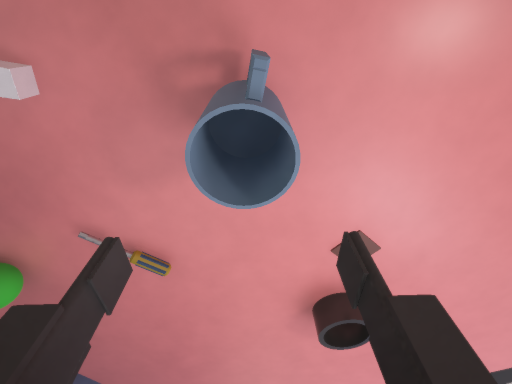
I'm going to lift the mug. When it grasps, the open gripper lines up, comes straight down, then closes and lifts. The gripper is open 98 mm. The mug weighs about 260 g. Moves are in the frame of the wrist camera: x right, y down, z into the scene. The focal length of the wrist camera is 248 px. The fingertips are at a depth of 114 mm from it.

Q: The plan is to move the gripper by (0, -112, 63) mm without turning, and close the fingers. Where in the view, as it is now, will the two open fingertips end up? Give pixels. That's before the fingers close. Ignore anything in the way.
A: (173, 74) and (310, 72)

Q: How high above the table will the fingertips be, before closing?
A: 69 mm

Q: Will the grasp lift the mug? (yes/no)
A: yes

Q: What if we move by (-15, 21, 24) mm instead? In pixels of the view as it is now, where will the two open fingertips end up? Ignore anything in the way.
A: (122, 281) and (298, 277)

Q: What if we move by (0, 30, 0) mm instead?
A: (126, 320) and (339, 314)

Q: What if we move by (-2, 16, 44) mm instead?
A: (159, 262) and (313, 258)

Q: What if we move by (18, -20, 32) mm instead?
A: (186, 206) and (351, 202)
